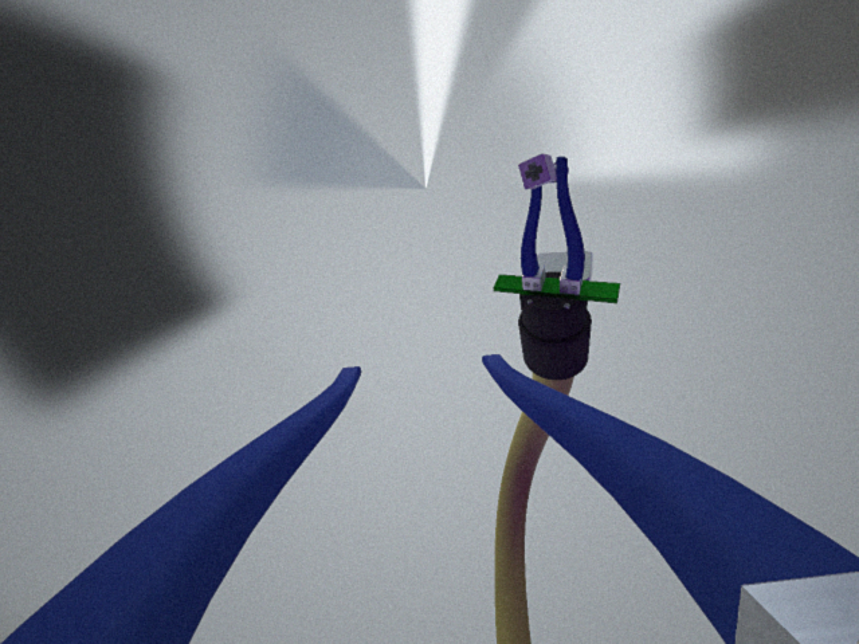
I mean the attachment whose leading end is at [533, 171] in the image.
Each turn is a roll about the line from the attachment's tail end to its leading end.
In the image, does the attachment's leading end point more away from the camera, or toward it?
toward

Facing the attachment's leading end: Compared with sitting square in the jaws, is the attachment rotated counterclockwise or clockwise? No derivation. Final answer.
counterclockwise

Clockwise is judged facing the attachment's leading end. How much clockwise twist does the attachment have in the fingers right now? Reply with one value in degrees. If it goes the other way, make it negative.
-18.4

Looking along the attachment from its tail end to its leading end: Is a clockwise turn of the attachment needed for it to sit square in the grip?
no

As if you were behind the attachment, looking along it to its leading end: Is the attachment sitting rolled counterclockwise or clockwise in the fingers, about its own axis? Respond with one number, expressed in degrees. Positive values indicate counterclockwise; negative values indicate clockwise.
-18.4
